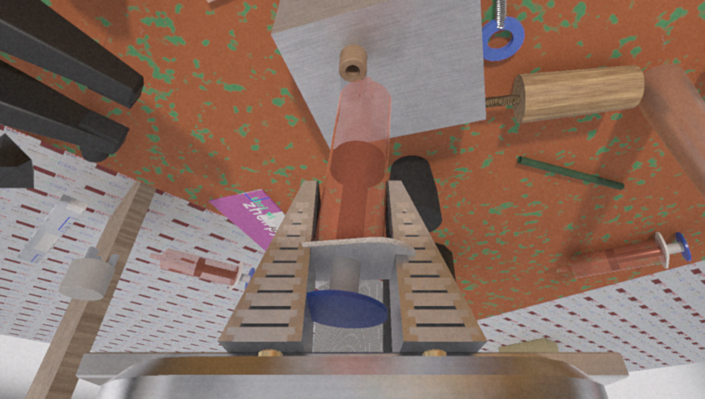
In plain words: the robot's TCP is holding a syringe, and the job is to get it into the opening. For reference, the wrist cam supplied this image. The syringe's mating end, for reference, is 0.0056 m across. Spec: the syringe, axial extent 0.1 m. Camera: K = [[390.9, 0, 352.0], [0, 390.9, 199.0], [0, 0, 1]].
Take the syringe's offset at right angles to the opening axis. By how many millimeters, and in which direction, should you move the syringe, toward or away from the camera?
4.4 mm toward the camera
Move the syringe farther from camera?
No
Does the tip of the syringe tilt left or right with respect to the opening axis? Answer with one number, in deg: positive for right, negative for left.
4
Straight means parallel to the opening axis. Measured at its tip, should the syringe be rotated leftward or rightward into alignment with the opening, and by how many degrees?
Leftward, 4°
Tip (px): [367, 80]
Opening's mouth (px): [352, 71]
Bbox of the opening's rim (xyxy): [345, 65, 360, 77]
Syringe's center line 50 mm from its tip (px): [357, 172]
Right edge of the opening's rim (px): [360, 71]
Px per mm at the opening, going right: 2.4
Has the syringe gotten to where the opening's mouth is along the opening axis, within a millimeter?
Yes
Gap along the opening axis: 0.3 mm
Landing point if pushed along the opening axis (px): [367, 80]
